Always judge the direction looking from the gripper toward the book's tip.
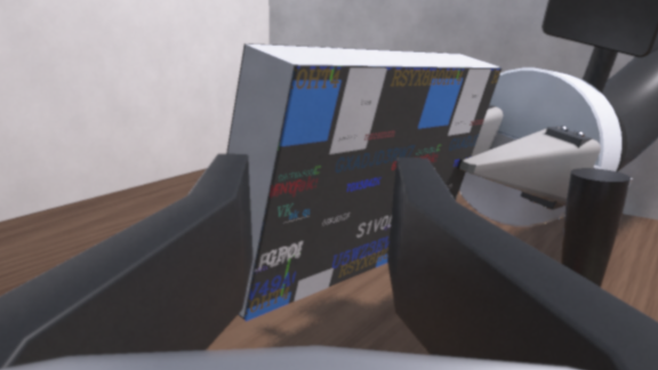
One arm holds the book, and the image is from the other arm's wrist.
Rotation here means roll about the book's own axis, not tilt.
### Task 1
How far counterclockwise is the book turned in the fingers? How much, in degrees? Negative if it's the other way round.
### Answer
2

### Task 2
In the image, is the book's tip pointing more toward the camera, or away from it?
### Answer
Toward
